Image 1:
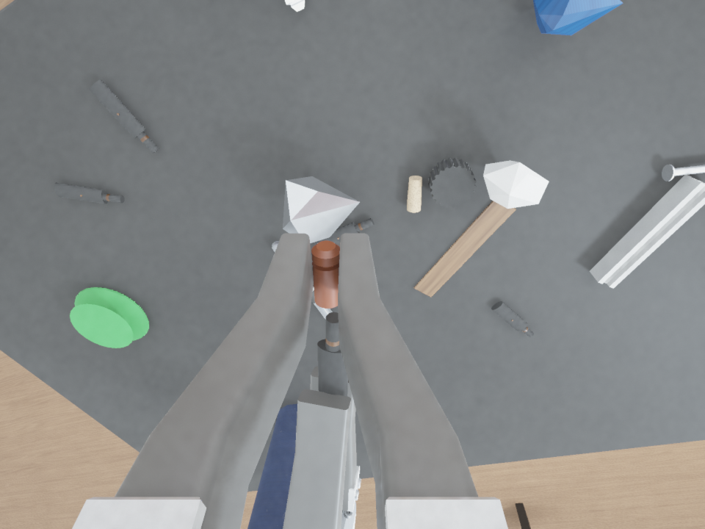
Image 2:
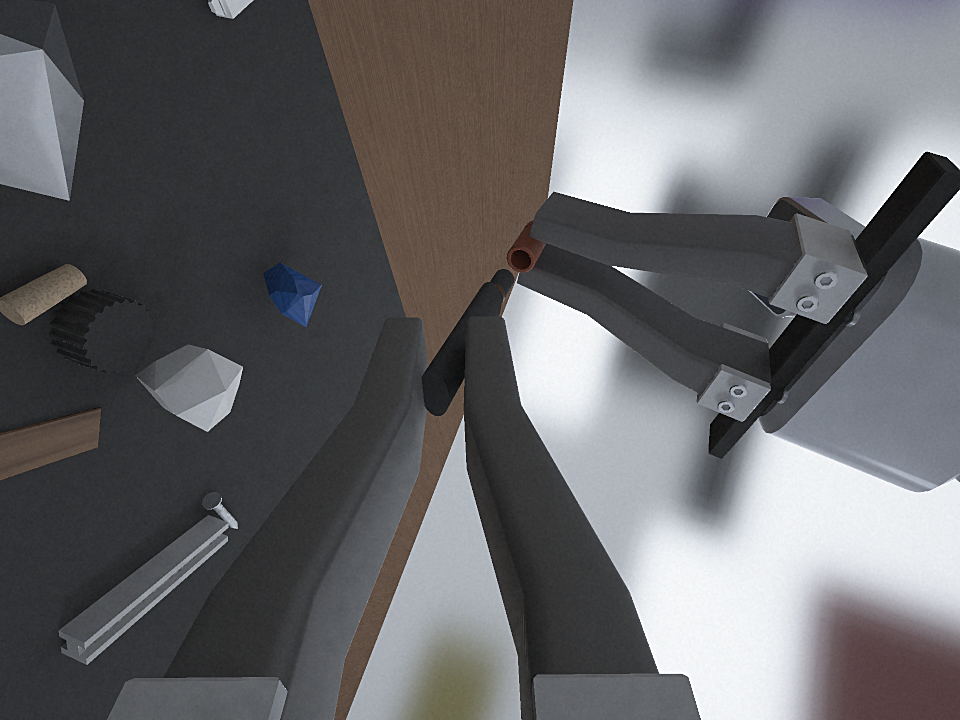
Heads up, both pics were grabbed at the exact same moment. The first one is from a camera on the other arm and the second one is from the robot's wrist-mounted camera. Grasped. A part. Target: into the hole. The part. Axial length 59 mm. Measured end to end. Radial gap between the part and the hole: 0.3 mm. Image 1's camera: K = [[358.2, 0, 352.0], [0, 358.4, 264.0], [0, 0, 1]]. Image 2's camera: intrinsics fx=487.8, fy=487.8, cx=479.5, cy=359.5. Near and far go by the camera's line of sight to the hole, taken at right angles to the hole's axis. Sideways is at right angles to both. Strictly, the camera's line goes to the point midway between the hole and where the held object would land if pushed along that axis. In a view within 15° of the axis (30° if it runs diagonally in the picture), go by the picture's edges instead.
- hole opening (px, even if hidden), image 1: [328, 300]
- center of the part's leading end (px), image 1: [333, 317]
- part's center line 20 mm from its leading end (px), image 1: [333, 351]
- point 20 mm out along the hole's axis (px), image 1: [329, 337]
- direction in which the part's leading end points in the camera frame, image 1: [0.04, -0.81, -0.58]
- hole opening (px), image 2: [520, 259]
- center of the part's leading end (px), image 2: [504, 277]
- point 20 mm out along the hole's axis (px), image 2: [502, 289]
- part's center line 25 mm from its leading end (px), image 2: [480, 318]
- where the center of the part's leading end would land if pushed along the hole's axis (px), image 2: [514, 262]
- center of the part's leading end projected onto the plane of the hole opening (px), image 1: [333, 296]

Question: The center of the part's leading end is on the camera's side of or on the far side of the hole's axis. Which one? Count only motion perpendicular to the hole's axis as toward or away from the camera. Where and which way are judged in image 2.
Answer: far side

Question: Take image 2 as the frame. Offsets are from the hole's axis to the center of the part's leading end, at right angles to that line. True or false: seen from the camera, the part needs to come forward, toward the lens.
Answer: True

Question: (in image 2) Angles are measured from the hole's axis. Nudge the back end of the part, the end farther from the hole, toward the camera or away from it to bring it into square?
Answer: Away from it

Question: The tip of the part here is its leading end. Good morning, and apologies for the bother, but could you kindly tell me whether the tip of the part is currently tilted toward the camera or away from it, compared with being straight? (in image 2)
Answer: Away

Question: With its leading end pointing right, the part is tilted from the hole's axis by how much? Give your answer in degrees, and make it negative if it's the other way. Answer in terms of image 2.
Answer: -0.5

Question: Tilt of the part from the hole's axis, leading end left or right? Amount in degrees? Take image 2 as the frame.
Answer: 0.5° left
